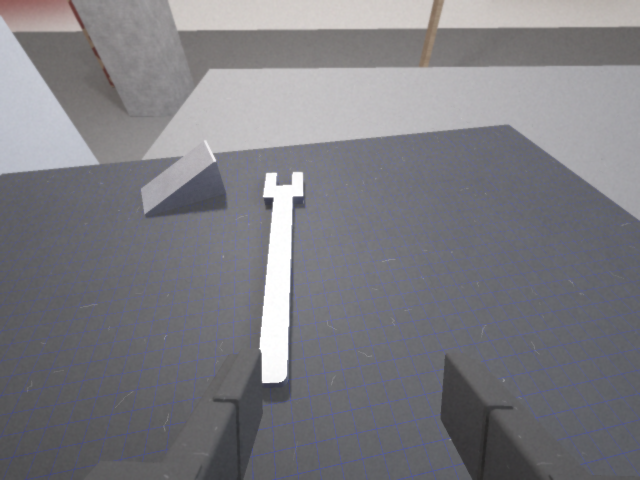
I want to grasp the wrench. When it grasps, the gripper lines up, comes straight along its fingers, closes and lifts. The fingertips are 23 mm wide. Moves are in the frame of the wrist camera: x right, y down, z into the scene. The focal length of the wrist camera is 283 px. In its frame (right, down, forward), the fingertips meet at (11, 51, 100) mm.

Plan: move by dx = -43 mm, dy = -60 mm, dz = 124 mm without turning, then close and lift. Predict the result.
It's held firmly, and lifts cleanly.

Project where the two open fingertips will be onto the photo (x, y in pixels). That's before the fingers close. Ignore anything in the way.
(239, 228) and (319, 229)
